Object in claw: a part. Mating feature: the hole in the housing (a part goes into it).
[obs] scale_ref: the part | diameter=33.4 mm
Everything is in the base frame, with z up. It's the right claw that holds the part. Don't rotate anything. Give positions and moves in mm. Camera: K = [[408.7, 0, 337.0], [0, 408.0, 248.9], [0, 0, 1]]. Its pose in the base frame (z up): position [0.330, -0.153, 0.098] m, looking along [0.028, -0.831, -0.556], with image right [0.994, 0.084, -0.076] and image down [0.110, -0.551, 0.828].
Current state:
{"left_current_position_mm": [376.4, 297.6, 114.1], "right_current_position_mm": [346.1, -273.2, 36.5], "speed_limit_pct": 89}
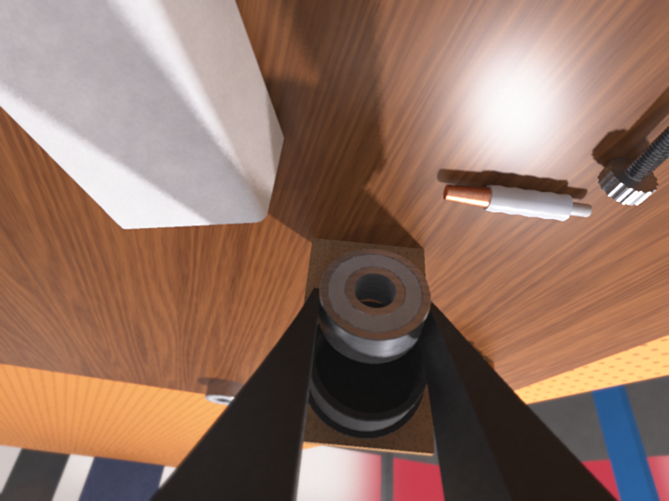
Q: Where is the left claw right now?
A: [376.4, 297.6, 114.1]
